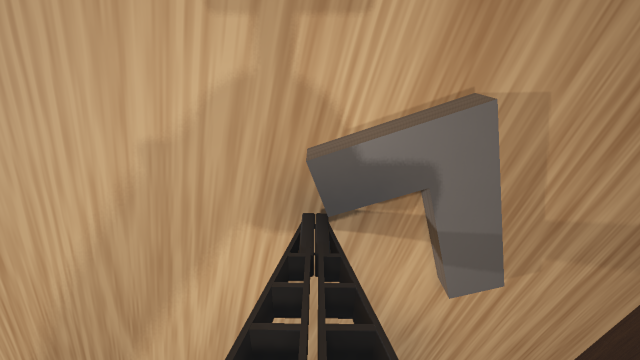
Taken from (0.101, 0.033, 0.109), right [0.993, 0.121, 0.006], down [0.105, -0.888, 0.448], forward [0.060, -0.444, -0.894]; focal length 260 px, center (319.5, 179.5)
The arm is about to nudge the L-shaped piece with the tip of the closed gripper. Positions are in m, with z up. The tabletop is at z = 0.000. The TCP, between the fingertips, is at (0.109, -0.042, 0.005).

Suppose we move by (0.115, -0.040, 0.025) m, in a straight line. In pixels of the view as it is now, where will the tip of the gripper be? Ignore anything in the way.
(535, 340)

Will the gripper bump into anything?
No.

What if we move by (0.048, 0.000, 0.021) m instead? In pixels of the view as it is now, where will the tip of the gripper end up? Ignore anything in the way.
(425, 262)

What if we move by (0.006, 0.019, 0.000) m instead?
(332, 191)

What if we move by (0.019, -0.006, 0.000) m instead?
(350, 236)
